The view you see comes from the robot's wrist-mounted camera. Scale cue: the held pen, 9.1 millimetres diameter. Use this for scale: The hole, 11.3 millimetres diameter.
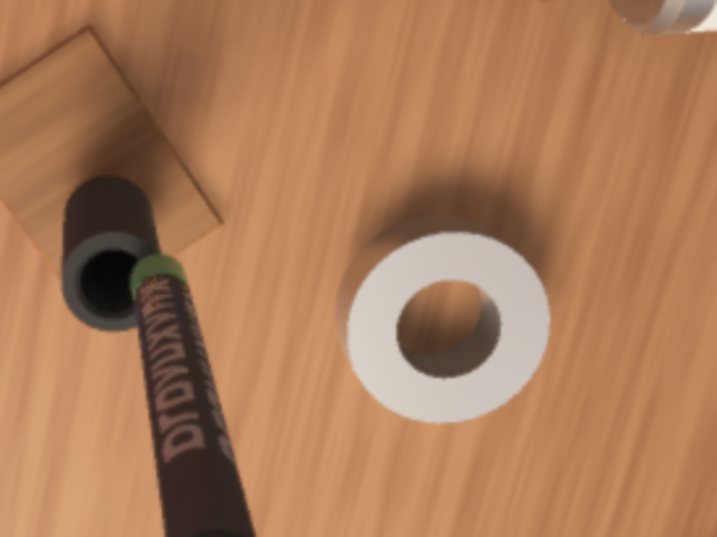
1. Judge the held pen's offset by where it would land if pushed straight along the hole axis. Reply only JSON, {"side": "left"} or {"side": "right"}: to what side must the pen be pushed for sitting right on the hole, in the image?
{"side": "left"}
